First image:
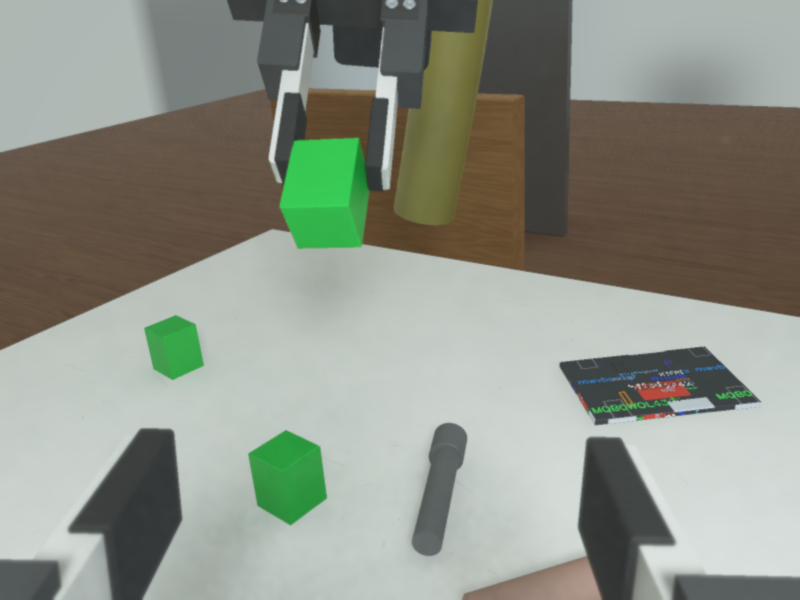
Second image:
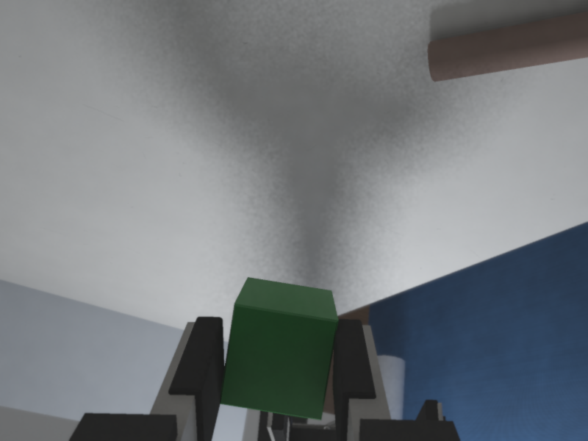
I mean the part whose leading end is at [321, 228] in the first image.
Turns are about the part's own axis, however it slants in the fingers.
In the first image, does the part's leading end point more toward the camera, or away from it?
Toward

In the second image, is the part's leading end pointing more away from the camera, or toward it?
Away

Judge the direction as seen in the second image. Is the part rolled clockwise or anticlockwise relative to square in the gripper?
Clockwise

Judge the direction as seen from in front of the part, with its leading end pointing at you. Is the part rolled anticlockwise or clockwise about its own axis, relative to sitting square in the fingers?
Anticlockwise

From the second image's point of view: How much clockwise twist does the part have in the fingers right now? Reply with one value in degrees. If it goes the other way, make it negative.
8

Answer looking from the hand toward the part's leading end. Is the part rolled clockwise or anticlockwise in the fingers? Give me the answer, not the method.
Clockwise
